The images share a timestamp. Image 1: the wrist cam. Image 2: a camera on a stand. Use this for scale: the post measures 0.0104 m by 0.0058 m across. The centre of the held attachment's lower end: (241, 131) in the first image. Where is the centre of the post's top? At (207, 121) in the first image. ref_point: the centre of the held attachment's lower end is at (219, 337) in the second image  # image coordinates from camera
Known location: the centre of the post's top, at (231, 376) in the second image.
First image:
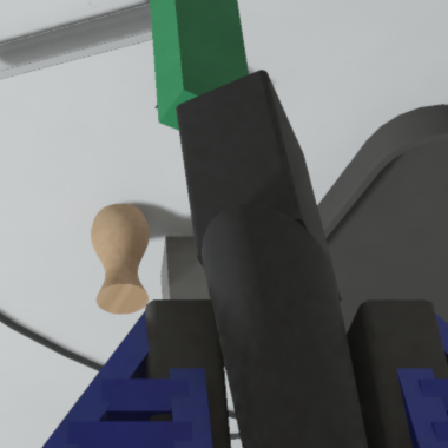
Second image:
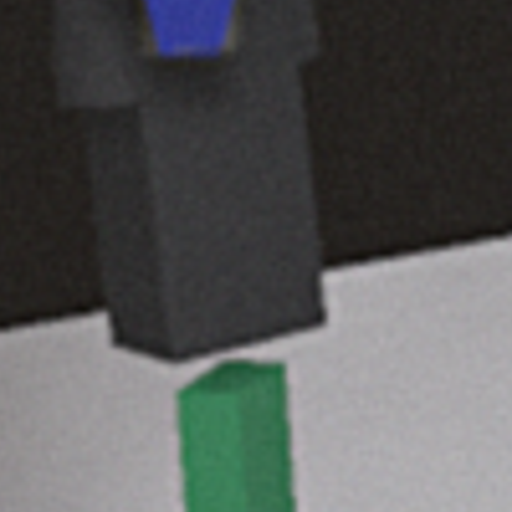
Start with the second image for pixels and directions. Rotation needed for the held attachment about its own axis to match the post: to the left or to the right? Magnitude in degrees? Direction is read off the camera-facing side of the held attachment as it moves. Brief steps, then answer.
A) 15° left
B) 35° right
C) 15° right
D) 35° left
Across its leading end, its midline runs from (140, 357) to (298, 317)
Matched to the post, that would run from (182, 361) to (256, 313)
So it's rolled about 35° to the left
=> B
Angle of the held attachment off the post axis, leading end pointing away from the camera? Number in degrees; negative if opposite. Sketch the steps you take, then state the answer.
Leading end at (219, 337)
20 mm back along its center line: (193, 109)
If it were straight, that would be at (204, 110)
The difference has a component of 1.6 px further from the camera
At about 2.81 px/mm, that's 1.6 / 2.81 = 0.6 mm
Its rear end leans asin(0.6 / 20) = 2° that way, so its leading end points nearer to the camera
=> -2
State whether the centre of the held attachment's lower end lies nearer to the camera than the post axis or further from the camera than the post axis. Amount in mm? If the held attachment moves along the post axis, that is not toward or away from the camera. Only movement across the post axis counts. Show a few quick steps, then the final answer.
The second image: leading end at (219, 337), post at (231, 376)
The first image: leading end at (241, 131), post at (207, 121)
Let g be the gap along the axis, d the offset away from the second image's camera, and s the offset to the right in the second image
s ≈ -0.7 mm
In the second image it looks 3.4 mm out along the axis: 0.96 g + 0.27 d = 3.4
In the first image it looks 3.9 mm across the axis (right is positive): 0.97 d - 0.23 s = 3.9
Solving: g = 2.5 mm, d = 3.9 mm
=> further, 3.9 mm
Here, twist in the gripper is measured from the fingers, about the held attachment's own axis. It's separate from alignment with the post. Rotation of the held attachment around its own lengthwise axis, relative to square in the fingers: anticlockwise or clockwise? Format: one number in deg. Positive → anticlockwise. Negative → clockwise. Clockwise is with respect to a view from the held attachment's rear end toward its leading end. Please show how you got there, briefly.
Across its leading end, its midline runs from (140, 357) to (298, 317)
Square in the fingers, that would run from (128, 348) to (311, 325)
So it's rolled about 27° anticlockwise
=> 27
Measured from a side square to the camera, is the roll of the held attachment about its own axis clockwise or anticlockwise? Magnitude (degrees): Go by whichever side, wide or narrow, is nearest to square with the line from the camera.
anticlockwise, 29°
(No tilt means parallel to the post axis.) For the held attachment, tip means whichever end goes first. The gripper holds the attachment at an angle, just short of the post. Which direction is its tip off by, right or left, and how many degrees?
Right, 3 degrees
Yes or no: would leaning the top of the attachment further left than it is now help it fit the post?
no
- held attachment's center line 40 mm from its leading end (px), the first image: (300, 419)
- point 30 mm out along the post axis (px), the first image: (230, 325)
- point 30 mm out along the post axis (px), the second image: (207, 33)
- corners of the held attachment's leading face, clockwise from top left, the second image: (107, 347), (265, 307), (332, 326), (173, 367)
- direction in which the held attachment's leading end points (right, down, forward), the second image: [0.10, 0.97, 0.24]
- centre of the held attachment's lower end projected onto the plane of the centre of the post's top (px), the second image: (221, 364)
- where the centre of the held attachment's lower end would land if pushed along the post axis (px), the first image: (239, 117)
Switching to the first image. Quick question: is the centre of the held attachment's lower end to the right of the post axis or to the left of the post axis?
right
